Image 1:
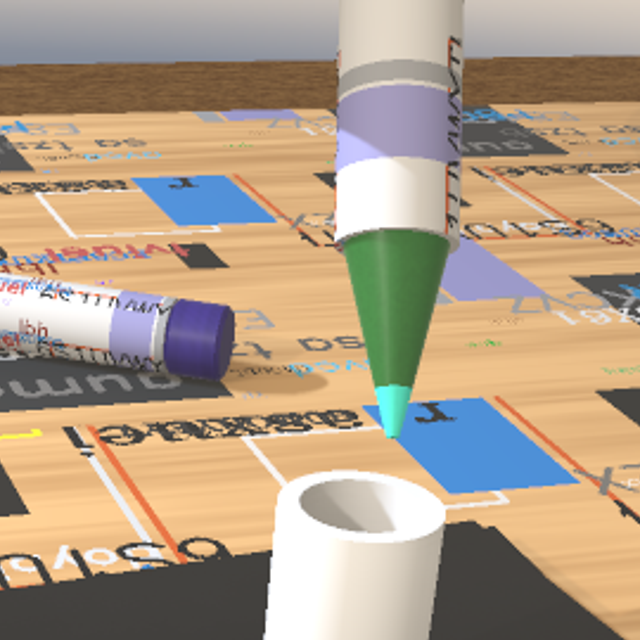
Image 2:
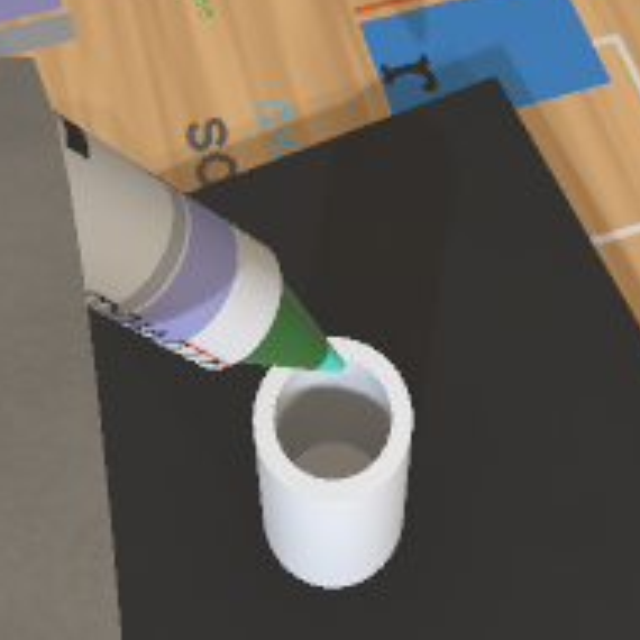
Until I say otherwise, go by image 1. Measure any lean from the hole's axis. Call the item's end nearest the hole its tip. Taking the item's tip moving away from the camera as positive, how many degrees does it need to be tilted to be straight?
34°
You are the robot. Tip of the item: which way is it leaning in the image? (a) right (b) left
a
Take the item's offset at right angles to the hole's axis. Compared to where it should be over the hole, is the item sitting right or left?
right
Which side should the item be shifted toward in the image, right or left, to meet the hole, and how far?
Left, 3.1 mm
